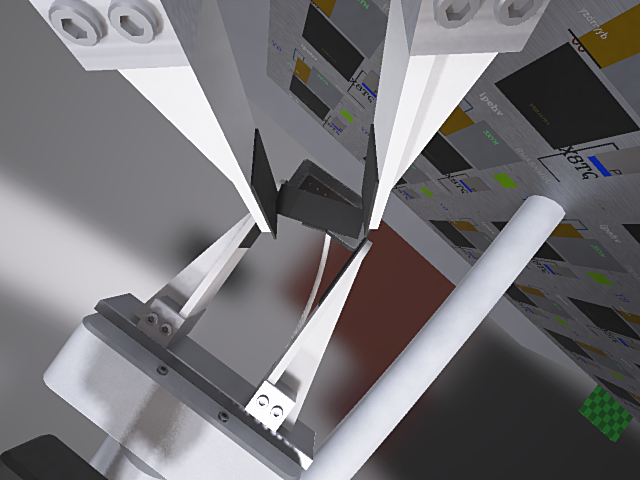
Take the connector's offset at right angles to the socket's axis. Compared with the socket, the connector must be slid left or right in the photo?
Right
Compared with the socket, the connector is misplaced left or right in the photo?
Left
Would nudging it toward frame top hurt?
No
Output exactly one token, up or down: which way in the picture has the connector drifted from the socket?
down
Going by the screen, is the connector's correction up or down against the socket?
The correction is up on the screen.
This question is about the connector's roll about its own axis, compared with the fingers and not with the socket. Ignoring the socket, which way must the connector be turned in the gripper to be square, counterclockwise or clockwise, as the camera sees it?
It must be turned counterclockwise in the gripper.
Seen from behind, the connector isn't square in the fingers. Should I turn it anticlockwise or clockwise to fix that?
anticlockwise
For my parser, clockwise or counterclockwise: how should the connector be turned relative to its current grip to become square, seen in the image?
counterclockwise
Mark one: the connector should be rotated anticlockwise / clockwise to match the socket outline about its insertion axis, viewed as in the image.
clockwise
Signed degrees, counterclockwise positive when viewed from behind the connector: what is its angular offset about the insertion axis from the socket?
+18
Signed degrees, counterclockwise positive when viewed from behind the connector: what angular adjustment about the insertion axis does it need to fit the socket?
-18
